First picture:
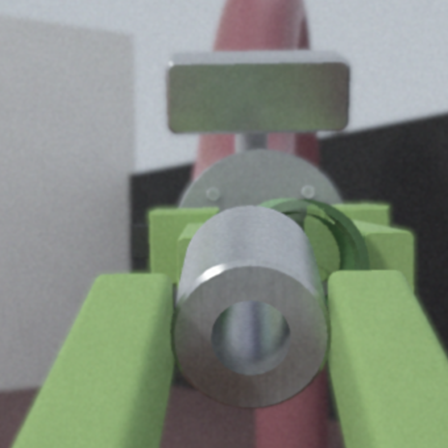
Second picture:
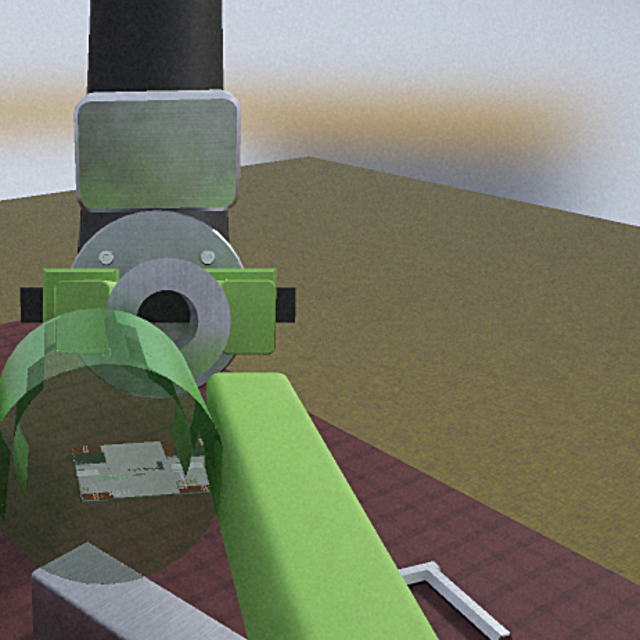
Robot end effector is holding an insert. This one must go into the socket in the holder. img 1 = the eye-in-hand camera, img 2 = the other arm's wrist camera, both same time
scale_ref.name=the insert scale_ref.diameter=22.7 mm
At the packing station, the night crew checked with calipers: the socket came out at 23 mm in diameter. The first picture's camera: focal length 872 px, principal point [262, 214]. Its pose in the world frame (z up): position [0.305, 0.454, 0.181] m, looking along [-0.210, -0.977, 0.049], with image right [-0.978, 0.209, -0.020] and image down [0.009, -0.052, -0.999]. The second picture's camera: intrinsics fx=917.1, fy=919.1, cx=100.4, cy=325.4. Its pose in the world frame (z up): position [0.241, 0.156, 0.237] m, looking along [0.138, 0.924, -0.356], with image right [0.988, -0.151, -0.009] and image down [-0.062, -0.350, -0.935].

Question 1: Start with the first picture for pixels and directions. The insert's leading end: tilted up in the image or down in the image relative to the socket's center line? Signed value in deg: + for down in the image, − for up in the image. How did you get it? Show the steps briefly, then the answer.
Leading end at [250, 269]
20 mm back along its center line: [250, 313]
If it were straight, that would be at [263, 281]
The difference has a component of 32.2 px down in the image
At about 6.66 px/mm, that's 32.2 / 6.66 = 4.8 mm
Its rear end leans asin(4.8 / 20) = 14° that way, so its leading end points up in the image
Final answer: -14
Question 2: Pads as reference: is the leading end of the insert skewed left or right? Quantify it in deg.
0 deg
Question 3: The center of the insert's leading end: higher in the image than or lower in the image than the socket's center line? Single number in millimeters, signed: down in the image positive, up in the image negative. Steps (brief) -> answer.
Leading end at [250, 269], socket at [302, 267]
Gap along the axis ≈ 32.7 mm
Pushed straight in, it lands at [234, 255]
Its miss has a component of 12.5 px up in the image
Scale that way ≈ 4.75 px/mm
Offset = 12.5 / 4.75 = 2.6 mm
Final answer: -2.6
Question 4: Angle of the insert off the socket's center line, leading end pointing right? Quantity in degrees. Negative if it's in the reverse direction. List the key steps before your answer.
Leading end at [250, 269]
20 mm back along its center line: [250, 313]
If it were straight, that would be at [263, 281]
The difference has a component of 12.6 px left
At about 6.64 px/mm, that's 12.6 / 6.64 = 1.9 mm
Its rear end leans asin(1.9 / 20) = 5° that way, so its leading end points right
Final answer: 5
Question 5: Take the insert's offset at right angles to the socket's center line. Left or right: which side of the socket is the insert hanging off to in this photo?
left
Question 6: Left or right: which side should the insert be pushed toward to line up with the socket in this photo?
right
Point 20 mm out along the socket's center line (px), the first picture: [319, 276]
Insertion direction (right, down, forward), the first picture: [-0.12, -0.03, 0.99]
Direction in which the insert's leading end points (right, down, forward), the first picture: [-0.02, -0.27, 0.96]
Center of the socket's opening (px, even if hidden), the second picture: [96, 404]
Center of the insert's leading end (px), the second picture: [167, 321]
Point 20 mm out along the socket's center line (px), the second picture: [90, 360]
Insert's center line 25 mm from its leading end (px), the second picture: [164, 316]
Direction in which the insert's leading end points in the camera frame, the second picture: [-0.05, 0.04, -1.00]
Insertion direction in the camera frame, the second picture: [0.05, 0.28, -0.96]
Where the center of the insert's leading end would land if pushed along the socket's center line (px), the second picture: [195, 383]
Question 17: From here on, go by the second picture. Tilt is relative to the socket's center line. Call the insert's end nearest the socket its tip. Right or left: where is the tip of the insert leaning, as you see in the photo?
left
